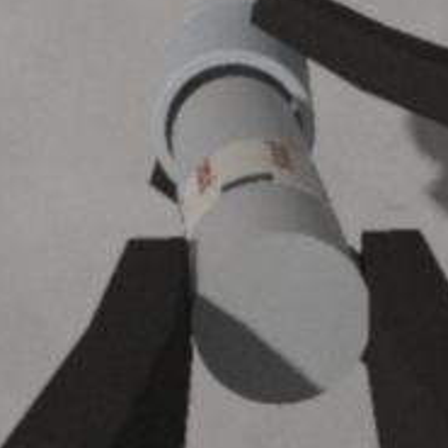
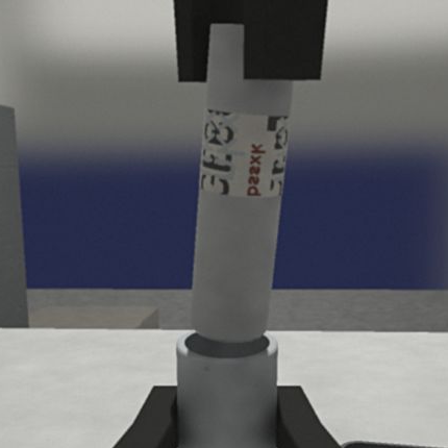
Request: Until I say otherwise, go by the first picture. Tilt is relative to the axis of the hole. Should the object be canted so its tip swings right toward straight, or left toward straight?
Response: Right
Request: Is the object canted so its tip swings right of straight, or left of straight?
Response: Left
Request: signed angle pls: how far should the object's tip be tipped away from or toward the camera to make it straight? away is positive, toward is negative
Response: -3°
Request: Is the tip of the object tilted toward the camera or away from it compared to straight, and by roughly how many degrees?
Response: Away from the camera, 3°
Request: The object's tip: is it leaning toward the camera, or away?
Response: away
